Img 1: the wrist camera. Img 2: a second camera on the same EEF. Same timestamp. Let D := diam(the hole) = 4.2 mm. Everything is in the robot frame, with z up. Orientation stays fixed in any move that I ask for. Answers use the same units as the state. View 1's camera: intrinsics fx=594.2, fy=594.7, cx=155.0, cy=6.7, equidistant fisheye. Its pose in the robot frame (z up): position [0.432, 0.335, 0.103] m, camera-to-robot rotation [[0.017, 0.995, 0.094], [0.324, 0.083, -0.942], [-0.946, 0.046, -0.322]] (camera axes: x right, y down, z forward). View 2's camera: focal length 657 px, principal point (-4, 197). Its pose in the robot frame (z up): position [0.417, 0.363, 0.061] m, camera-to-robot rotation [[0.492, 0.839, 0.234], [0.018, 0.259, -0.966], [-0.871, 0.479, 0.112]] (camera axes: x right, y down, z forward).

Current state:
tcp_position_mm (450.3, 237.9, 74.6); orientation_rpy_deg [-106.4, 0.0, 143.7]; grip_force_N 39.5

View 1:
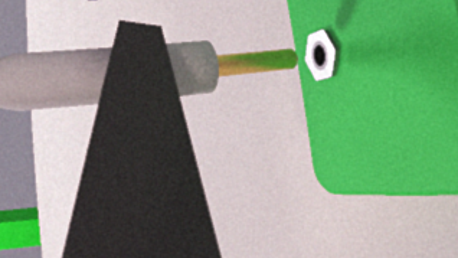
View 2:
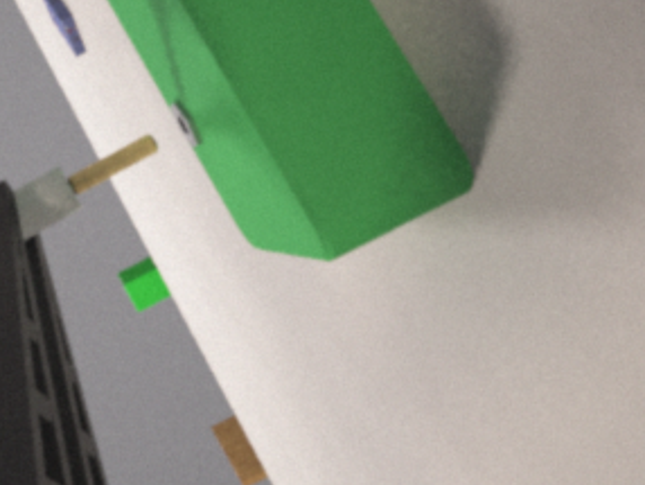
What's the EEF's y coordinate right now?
237.9 mm
